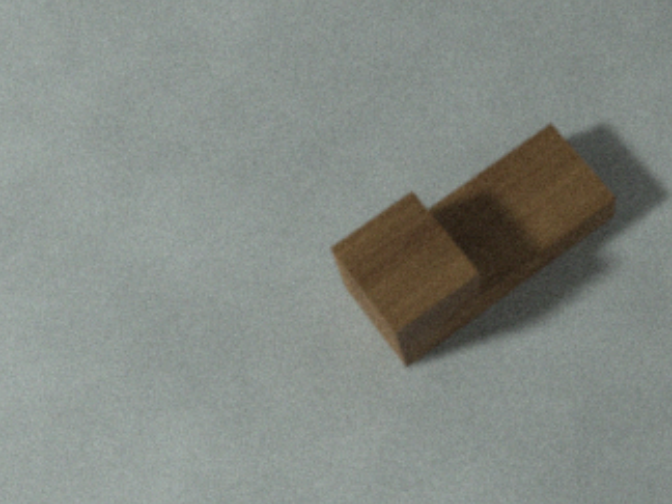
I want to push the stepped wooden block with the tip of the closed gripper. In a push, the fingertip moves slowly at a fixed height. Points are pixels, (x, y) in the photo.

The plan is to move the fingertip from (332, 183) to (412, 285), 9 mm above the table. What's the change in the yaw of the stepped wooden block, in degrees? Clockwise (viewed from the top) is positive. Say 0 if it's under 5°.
-23
